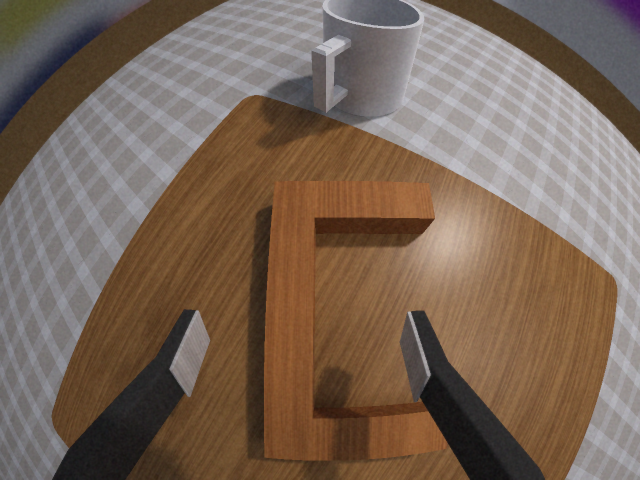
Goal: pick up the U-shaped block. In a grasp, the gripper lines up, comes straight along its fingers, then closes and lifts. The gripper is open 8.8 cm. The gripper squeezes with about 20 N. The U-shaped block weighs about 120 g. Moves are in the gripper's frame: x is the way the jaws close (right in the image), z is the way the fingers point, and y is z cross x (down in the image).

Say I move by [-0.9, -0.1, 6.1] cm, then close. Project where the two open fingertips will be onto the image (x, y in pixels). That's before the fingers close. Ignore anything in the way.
[222, 252] and [365, 251]

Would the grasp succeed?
Yes.

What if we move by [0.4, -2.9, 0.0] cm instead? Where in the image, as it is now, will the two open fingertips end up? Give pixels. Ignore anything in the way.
[195, 274] and [425, 273]

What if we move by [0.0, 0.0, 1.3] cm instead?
[213, 306] and [397, 306]

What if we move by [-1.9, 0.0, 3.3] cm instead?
[192, 280] and [353, 282]

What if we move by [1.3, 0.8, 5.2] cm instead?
[256, 272] and [402, 271]
